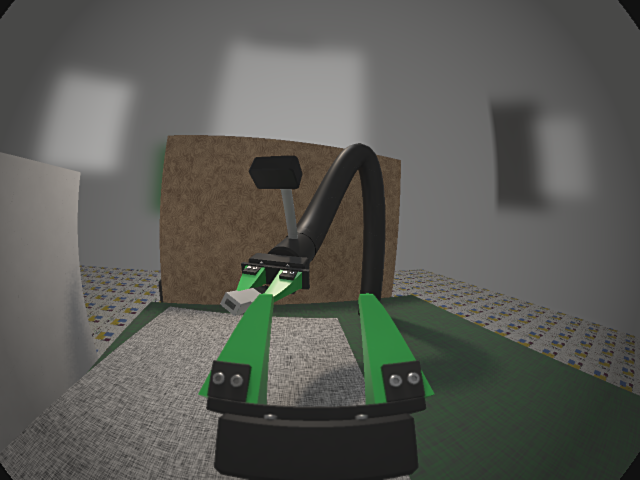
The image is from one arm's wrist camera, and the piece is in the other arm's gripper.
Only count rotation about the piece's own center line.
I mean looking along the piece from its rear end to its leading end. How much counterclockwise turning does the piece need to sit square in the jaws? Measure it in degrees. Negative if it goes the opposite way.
-26
